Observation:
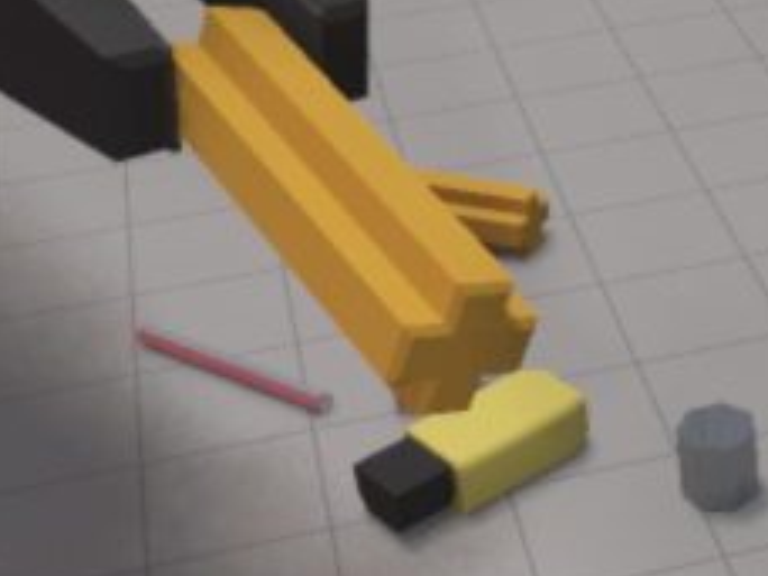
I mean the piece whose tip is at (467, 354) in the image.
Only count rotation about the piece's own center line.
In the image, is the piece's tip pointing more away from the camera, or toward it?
Toward
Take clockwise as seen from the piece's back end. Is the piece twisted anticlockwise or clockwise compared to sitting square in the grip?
Anticlockwise
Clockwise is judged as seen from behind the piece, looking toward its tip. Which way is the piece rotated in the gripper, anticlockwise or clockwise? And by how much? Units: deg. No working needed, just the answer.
Anticlockwise, 17°
